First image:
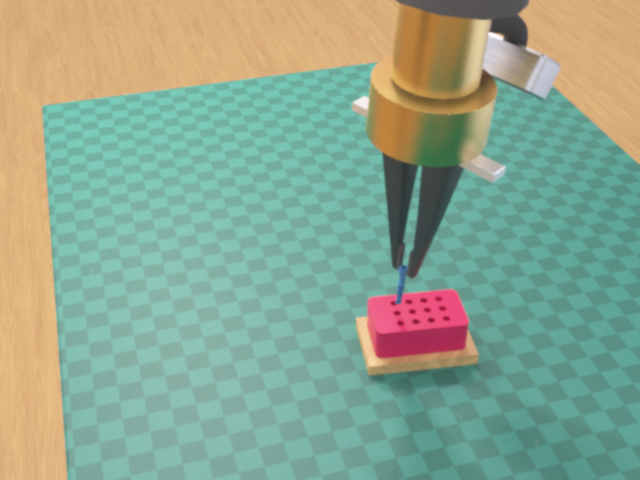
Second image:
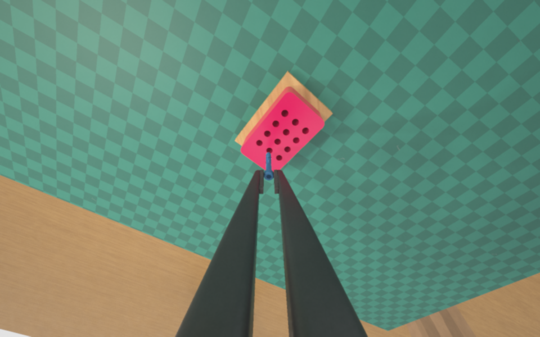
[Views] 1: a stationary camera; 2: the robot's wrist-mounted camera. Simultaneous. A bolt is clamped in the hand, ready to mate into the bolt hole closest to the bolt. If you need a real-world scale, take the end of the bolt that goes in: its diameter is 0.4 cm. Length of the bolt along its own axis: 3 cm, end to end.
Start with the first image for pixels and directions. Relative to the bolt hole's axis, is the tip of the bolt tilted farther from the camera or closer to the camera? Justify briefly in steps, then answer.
If it were straight, the bolt would be seen about 50° from end-on
It's seen about 48° from end-on
Its rear end leans 50 - 48 = 2° closer to the camera, so its tip points farther from the camera
Final answer: farther
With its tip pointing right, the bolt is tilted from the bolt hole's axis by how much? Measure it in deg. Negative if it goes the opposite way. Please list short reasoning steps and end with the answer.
Tip at (398, 302)
20 mm back along its center line: (402, 279)
If it were straight, that would be at (399, 278)
The difference has a component of 2.3 px right
At about 1.6 px/mm, that's 2.3 / 1.6 = 1.4 mm
Its rear end leans asin(1.4 / 20) = 4° that way, so its tip points left
Final answer: -4
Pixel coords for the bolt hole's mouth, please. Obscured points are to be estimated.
(397, 313)
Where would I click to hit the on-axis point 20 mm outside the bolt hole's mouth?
(398, 289)
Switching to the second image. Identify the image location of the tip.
(268, 154)
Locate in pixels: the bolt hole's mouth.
(269, 150)
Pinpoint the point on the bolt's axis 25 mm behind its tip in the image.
(268, 172)
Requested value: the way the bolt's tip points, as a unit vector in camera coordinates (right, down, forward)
[-0.01, -0.52, 0.85]
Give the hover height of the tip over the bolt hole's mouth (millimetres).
8.4 mm
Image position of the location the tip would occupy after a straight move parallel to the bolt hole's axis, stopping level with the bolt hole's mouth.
(269, 149)
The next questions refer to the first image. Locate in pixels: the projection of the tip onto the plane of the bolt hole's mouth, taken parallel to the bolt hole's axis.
(397, 312)
